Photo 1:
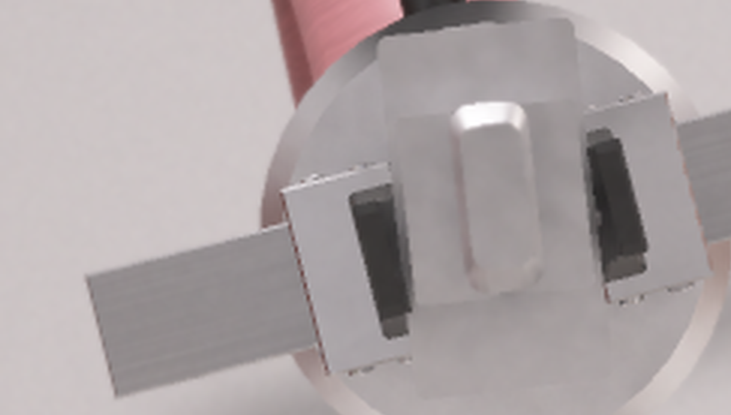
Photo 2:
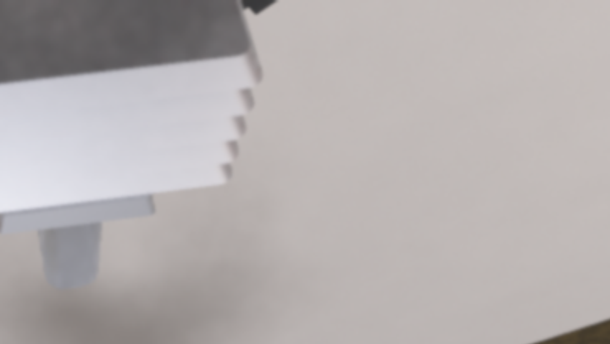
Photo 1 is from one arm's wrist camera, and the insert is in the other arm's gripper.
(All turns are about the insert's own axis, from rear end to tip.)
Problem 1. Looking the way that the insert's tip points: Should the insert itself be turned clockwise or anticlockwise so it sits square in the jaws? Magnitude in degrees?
clockwise, 8.1 degrees
